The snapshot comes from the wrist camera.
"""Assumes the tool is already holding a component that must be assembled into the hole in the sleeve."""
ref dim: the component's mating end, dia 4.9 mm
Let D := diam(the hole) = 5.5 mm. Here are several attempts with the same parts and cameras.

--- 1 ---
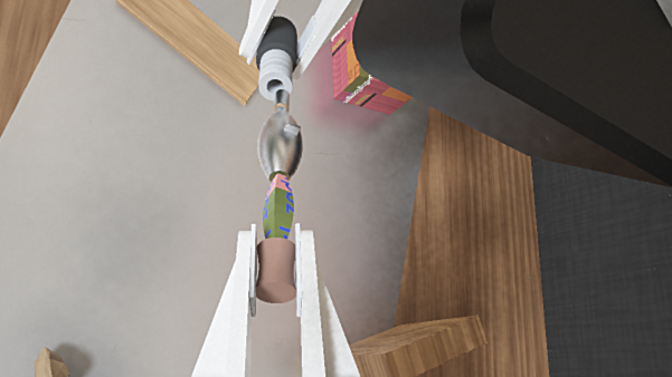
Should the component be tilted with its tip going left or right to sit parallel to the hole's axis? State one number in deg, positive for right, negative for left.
0
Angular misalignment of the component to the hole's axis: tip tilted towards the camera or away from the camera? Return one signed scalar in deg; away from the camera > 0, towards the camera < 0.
0
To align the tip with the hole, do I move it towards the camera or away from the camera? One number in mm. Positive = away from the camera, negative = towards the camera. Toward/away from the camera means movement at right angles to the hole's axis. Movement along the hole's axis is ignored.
-2.7
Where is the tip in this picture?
(281, 95)

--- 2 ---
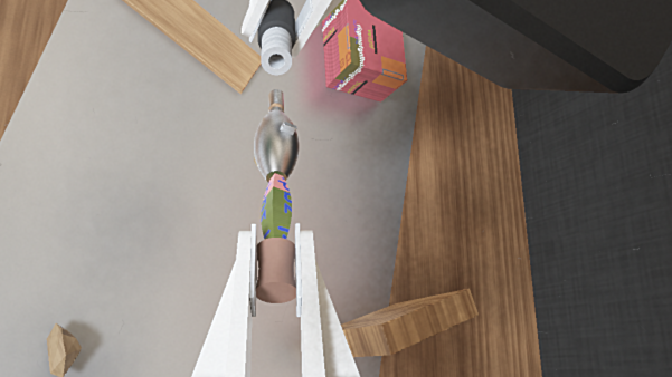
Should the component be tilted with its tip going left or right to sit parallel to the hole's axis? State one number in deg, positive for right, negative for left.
0
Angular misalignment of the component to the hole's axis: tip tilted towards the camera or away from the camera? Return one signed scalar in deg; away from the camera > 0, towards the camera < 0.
0
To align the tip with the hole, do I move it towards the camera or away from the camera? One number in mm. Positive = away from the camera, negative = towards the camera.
0.0
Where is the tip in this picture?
(276, 95)

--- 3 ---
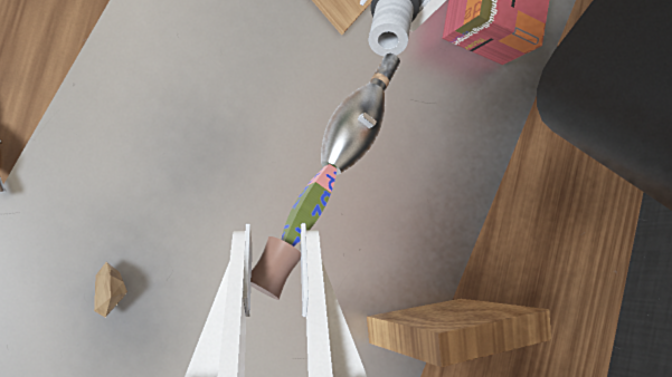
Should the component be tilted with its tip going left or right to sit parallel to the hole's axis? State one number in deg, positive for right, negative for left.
-16
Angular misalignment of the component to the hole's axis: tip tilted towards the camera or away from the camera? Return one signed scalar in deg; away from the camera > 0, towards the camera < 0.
-11
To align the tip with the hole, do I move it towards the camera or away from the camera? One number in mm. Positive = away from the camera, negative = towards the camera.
-2.8
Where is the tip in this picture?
(392, 59)

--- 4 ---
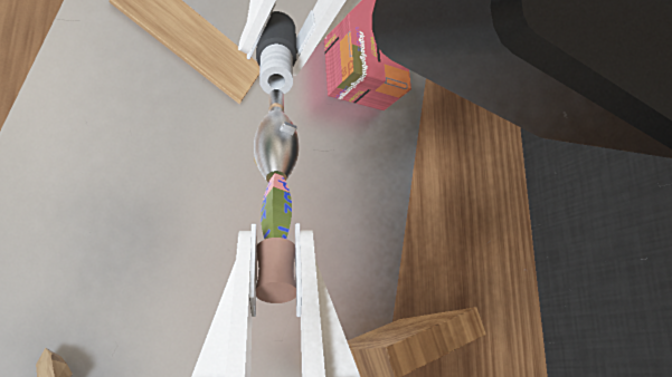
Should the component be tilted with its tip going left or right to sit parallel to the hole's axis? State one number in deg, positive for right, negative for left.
0
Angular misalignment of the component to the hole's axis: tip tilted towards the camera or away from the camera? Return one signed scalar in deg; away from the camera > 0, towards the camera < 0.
0
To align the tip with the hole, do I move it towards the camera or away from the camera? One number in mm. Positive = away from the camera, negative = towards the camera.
-3.2
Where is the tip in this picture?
(276, 95)

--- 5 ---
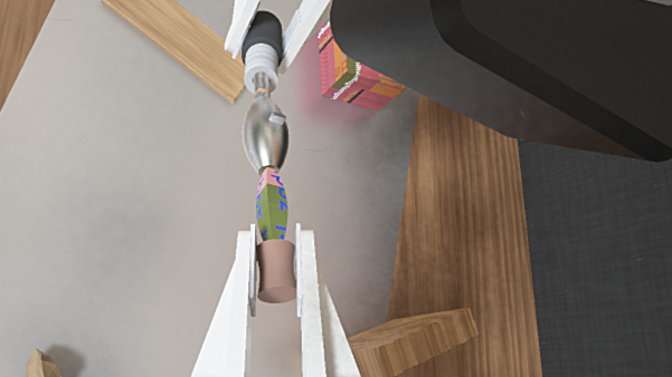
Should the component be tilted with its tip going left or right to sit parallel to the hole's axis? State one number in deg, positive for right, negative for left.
5
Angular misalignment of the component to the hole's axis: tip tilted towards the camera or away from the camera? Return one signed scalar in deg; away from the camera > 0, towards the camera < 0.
-6
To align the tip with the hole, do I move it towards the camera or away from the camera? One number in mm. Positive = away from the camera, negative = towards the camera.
3.0
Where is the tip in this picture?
(260, 77)

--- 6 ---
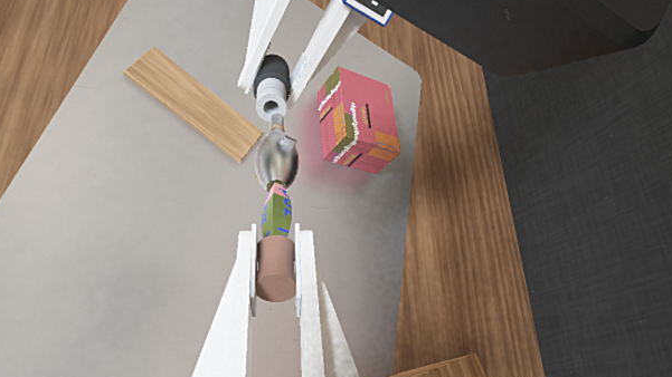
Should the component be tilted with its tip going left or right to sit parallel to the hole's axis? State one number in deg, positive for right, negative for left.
0
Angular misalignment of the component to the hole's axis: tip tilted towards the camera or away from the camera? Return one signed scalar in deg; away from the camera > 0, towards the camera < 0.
-2
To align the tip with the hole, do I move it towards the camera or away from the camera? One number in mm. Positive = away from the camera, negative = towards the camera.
0.6
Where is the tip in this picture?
(277, 119)

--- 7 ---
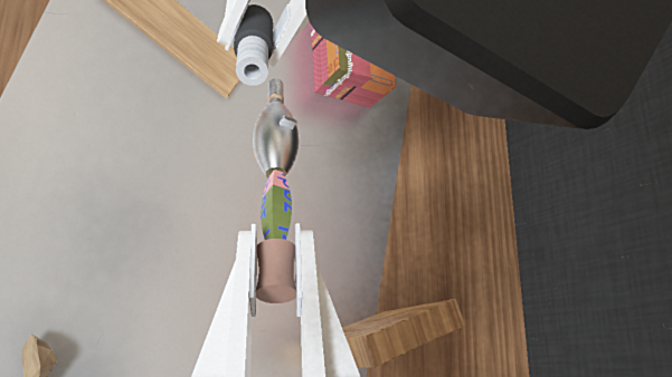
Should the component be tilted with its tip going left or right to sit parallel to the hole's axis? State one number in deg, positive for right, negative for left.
0
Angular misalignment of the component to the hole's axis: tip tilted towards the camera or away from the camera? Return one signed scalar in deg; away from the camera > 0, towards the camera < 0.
-4
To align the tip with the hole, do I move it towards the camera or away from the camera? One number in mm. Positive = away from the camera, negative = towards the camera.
3.2
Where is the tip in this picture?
(275, 84)

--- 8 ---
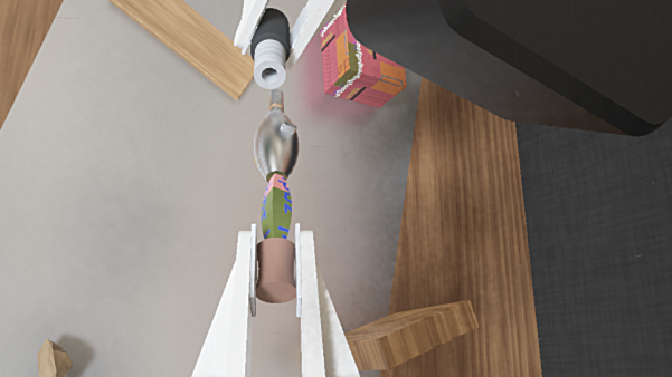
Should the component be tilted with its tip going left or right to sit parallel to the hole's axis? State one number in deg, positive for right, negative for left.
0
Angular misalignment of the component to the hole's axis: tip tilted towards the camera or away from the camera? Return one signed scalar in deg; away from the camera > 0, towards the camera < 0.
0
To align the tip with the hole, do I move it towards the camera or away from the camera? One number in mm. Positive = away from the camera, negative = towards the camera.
-0.8
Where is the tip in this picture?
(276, 95)
